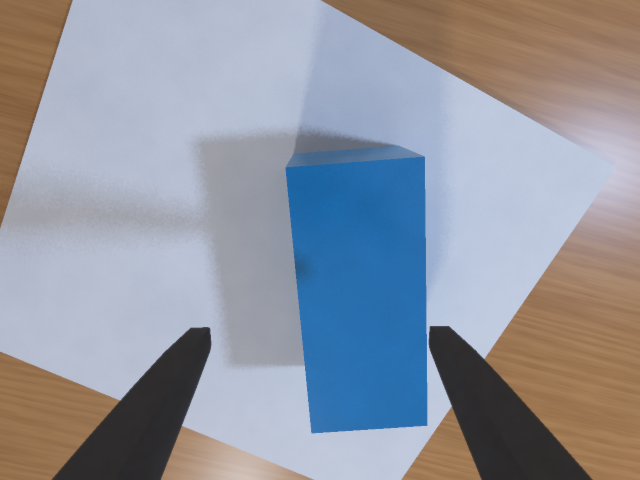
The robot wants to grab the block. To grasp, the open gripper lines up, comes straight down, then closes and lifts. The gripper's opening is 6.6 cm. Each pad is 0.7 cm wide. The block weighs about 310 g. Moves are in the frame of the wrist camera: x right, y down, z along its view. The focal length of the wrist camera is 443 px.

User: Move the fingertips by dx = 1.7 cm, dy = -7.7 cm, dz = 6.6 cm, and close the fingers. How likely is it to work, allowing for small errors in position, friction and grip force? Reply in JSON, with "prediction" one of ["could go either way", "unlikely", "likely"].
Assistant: {"prediction": "unlikely"}

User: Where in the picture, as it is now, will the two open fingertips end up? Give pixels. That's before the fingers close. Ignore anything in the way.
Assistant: (284, 133) and (430, 132)

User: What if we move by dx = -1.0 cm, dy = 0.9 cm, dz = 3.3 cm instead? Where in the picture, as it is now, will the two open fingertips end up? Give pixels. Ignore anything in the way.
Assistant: (205, 340) and (379, 339)

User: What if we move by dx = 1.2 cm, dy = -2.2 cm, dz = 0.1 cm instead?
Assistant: (251, 263) and (467, 262)

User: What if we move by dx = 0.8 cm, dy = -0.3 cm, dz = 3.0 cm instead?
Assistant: (251, 309) and (430, 308)

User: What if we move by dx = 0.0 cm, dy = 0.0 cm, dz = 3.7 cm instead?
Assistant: (234, 315) and (405, 314)

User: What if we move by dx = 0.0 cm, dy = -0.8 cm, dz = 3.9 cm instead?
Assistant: (235, 293) and (404, 292)

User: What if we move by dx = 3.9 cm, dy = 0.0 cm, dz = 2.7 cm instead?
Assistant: (337, 320) and (518, 318)
